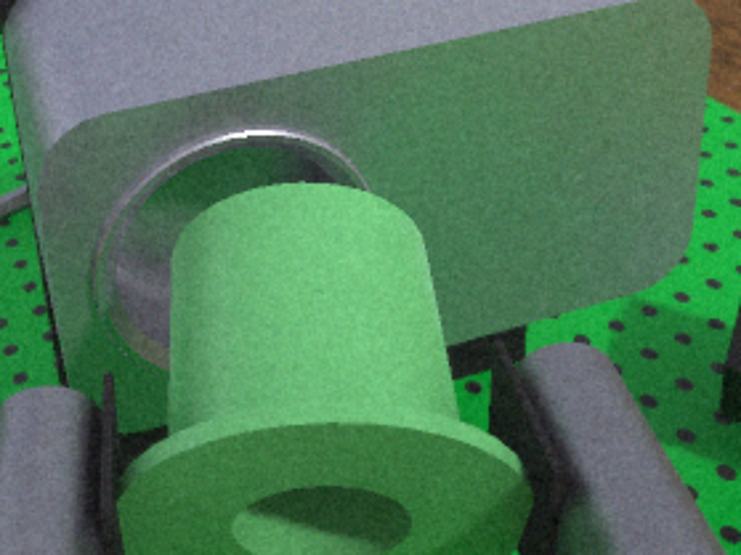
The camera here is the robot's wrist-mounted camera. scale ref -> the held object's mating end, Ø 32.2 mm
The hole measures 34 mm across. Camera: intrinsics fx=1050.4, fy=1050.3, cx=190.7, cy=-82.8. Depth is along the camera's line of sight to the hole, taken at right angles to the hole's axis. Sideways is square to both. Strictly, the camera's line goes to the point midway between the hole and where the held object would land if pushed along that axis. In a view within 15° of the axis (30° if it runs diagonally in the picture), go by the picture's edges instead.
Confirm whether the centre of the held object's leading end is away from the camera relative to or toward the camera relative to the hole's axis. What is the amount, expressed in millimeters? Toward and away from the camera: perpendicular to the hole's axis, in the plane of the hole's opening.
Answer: toward, 4.2 mm
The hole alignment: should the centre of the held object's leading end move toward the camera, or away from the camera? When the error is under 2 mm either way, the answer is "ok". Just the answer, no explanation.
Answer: away
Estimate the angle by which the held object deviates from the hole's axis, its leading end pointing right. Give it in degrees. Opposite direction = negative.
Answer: 20
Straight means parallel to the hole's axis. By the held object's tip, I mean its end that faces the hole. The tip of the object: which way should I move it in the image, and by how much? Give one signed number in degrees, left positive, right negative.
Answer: 20°
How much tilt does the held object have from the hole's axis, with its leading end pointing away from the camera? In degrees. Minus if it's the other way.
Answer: -11
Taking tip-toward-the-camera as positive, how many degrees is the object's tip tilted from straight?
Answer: 11 degrees
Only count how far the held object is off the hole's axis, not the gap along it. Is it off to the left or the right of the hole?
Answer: right
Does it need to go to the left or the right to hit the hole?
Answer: left
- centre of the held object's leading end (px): [297, 263]
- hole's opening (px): [241, 263]
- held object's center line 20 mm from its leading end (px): [311, 418]
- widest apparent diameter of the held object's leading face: 253 px
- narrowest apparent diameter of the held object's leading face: 149 px
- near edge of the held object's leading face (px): [251, 189]
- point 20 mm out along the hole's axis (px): [291, 368]
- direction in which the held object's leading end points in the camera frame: [0.00, -0.61, 0.79]
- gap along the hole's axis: 9.8 mm
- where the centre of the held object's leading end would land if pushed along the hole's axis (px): [272, 218]
